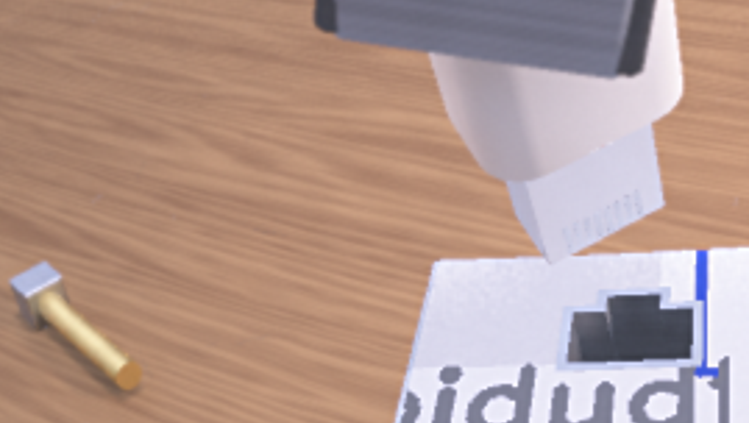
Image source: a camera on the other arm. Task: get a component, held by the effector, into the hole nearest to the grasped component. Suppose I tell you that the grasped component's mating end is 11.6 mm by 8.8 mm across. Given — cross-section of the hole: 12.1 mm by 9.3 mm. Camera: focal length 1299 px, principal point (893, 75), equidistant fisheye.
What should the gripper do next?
Tilt the component's tail end 12.9° to the far side, pivoting on its tip. Turn it 32.1° clockwise, as seen from its tail end. Shift the component 1.7 mm right. Then guide it straight in.
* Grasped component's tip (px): (590, 212)
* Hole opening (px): (630, 335)
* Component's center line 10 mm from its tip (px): (573, 138)
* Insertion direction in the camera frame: [0.00, 0.83, 0.55]
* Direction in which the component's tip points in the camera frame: [-0.04, 0.69, 0.72]
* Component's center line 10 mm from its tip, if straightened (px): (574, 120)
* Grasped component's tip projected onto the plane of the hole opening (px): (613, 336)
